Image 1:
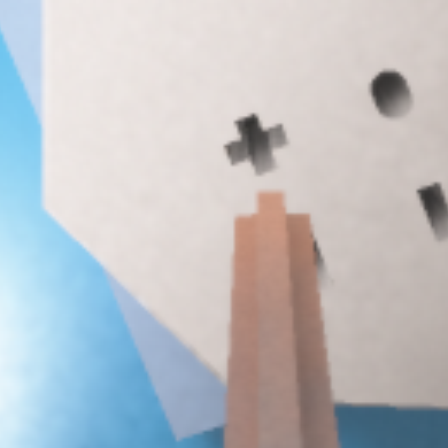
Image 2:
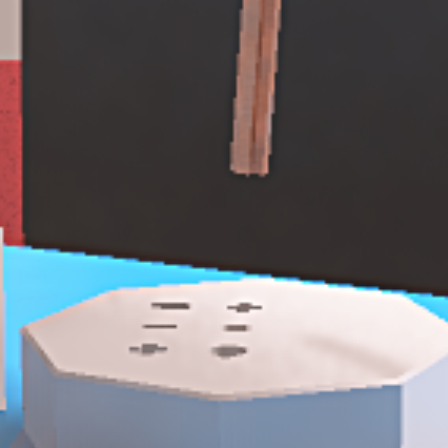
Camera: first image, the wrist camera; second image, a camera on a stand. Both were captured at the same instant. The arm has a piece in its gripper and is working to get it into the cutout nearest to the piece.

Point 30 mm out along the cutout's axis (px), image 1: (279, 236)
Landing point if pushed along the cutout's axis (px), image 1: (251, 136)
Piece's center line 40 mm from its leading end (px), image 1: (280, 407)
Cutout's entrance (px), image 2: (243, 307)
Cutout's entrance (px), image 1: (256, 144)
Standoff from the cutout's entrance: 30 mm
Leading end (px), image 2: (249, 172)
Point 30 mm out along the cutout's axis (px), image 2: (243, 172)
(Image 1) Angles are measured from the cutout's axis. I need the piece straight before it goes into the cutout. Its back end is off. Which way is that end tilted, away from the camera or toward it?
Toward the camera.
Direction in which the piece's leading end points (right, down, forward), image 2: [-0.08, 0.97, 0.23]
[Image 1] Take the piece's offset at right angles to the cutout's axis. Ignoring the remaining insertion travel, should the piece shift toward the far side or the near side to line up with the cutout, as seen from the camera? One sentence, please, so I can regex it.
It should shift toward the far side.
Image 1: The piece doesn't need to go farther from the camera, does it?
Yes, it does.
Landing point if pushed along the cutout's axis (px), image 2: (249, 307)
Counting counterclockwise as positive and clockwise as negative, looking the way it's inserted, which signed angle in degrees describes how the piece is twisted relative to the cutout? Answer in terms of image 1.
-18°
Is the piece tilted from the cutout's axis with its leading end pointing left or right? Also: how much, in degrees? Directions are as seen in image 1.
Right, 4 degrees
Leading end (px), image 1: (273, 226)
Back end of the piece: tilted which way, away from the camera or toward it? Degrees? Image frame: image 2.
Away from the camera, 3°
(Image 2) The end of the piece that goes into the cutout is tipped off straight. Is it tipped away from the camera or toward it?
toward
